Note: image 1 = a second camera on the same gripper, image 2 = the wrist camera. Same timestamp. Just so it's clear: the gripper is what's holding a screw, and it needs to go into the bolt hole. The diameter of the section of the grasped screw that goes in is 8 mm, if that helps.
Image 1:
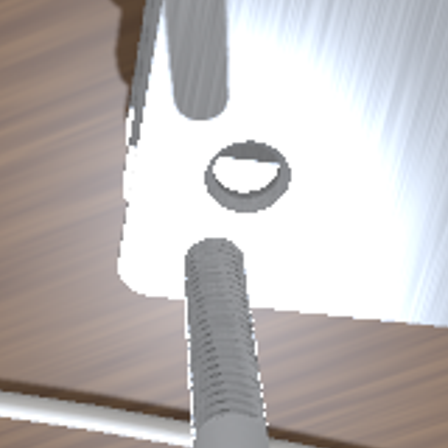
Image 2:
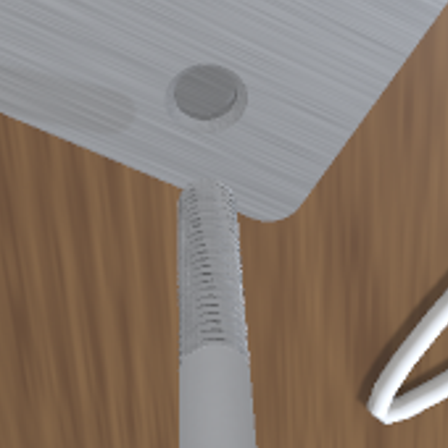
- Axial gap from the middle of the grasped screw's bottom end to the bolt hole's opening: 0.016 m
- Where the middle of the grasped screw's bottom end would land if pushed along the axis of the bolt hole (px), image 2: (201,131)
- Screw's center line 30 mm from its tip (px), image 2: (214,376)
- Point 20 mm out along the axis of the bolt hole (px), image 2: (214,185)
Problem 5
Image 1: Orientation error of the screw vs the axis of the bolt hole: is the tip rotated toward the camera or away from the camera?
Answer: Away
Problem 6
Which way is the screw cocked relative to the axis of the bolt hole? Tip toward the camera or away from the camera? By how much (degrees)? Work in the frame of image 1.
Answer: Away, 2°
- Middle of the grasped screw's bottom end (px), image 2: (207,201)
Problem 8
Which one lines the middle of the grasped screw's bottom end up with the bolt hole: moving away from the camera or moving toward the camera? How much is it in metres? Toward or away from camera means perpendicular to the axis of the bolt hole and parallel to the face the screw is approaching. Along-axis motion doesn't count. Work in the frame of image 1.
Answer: Toward, 0.001 m
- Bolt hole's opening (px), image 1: (247,177)
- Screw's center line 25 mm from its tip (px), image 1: (227,409)
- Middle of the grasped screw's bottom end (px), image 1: (213,260)
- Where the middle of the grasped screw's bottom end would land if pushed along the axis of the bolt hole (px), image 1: (208,185)
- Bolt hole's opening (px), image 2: (206,99)
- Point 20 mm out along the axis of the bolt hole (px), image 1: (259,272)
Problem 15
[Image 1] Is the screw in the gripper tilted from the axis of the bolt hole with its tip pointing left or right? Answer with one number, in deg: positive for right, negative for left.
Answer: -1
